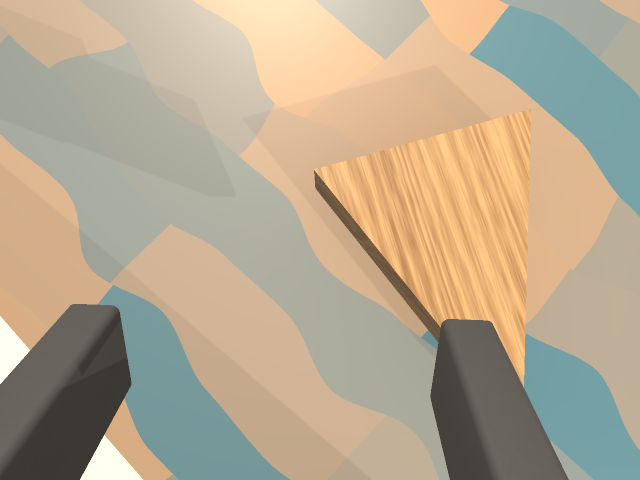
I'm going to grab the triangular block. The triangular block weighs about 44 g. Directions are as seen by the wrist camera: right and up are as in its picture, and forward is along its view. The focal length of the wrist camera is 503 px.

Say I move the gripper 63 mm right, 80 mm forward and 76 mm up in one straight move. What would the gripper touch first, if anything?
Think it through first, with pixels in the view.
Path of the gripper's tip: (280, 351) to (459, 108)
Height above the table: 58 mm to -8 mm
After 60 mm, a finger hits the triangular block at (504, 239).
Answer: The triangular block

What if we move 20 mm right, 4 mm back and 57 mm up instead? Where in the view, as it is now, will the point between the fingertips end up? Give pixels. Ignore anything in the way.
(370, 97)

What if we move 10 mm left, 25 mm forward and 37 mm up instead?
(250, 199)

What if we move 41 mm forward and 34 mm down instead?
(290, 432)

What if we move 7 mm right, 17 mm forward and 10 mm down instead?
(310, 373)

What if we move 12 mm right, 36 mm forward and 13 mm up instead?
(331, 282)

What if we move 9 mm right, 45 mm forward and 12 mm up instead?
(318, 281)

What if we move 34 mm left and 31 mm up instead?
(129, 214)
